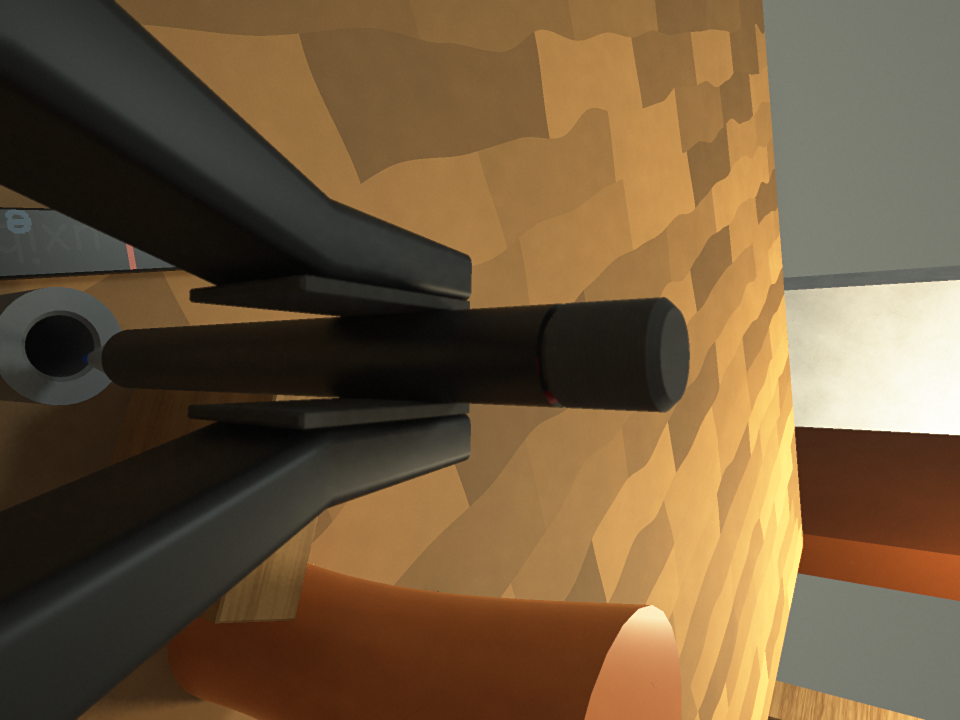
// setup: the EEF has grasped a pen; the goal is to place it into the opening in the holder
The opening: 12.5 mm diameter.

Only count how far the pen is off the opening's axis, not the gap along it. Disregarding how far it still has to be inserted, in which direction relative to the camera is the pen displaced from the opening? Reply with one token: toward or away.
away
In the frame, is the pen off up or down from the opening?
down
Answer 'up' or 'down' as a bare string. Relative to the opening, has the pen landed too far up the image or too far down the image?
down
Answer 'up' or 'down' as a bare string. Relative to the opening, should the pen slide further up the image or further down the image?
up
